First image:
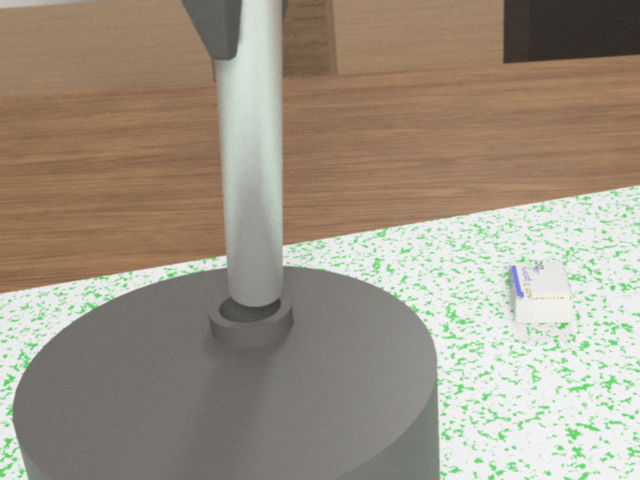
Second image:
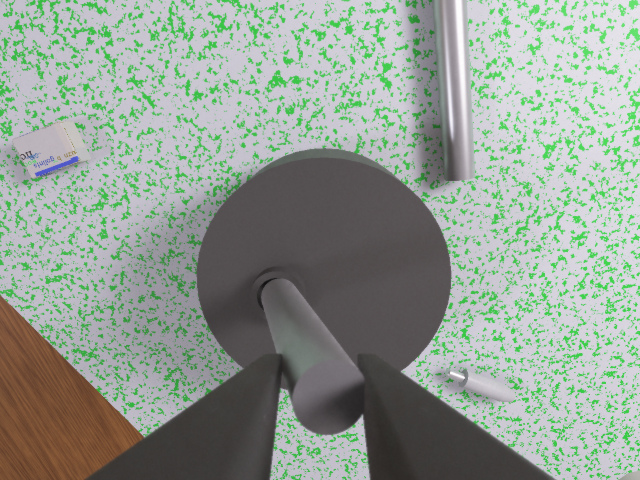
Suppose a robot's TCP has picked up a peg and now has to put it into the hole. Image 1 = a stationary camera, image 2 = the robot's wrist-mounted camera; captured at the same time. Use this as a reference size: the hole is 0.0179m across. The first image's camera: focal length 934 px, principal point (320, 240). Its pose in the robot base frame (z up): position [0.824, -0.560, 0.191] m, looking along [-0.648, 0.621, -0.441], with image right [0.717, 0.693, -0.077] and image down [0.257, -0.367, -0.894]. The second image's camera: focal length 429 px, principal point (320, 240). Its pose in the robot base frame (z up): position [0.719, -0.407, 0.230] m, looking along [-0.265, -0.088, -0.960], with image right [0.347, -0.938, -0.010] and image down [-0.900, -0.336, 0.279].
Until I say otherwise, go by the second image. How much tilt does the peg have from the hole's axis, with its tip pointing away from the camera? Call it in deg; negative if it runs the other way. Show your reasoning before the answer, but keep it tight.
Tip at (279, 296)
50 mm back along its center line: (297, 331)
If it were straight, that would be at (263, 363)
The difference has a component of 36.0 px towards the camera
At about 2.95 px/mm, that's 36.0 / 2.95 = 12.2 mm
Its tail end leans asin(12.2 / 50) = 14° that way, so its tip points away from the camera
Final answer: 14
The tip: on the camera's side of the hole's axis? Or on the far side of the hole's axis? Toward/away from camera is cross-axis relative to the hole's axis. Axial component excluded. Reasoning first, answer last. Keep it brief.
The second image: tip at (279, 296), hole at (277, 297)
The first image: tip at (255, 287), hole at (250, 306)
Let g be the gap along the axis, d the offset away from the second image's camera, and s the offset to the right in the second image
s ≈ 0.8 mm
In the second image it looks -0.4 mm out along the axis: 0.42 g + 0.91 d = -0.4
In the first image it looks 5.1 mm out along the axis: 0.87 g + 0.36 d - 0.35 s = 5.1
Solving: g = 7.9 mm, d = -4.1 mm
Final answer: camera's side
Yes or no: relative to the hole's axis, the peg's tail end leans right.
yes
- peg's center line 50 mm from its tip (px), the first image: (251, 141)
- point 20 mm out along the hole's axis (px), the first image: (242, 244)
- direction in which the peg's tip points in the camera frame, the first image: [-0.02, 0.74, 0.67]
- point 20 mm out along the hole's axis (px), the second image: (272, 318)
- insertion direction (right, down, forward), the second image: [0.01, -0.28, 0.96]
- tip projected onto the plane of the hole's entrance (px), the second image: (281, 289)
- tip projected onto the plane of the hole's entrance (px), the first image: (258, 311)
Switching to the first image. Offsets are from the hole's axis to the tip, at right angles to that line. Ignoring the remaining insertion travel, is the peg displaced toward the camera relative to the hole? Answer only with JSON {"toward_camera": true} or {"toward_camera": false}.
{"toward_camera": true}
